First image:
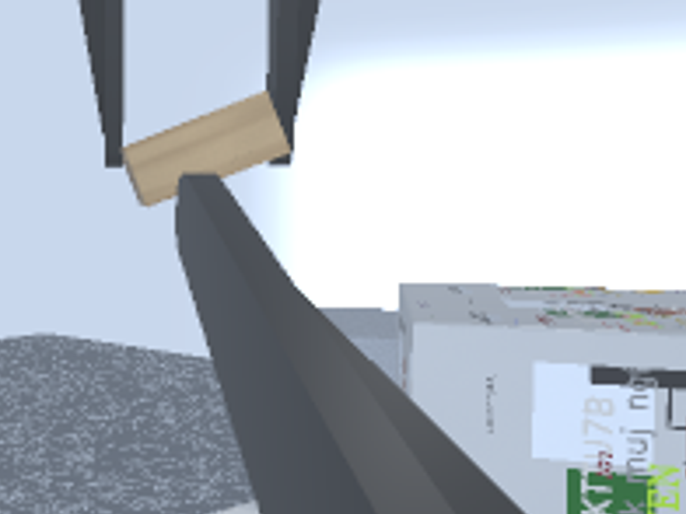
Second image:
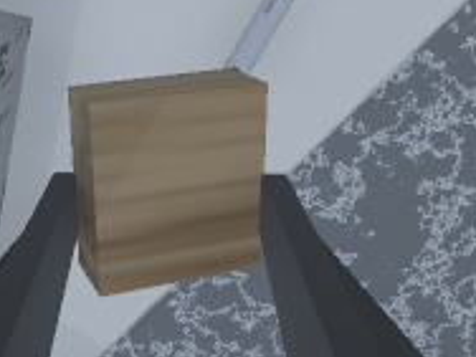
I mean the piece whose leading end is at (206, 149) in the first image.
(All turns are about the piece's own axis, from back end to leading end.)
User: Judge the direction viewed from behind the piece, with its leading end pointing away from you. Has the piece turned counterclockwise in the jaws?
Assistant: no
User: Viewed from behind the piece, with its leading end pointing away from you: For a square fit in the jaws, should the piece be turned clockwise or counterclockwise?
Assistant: counterclockwise
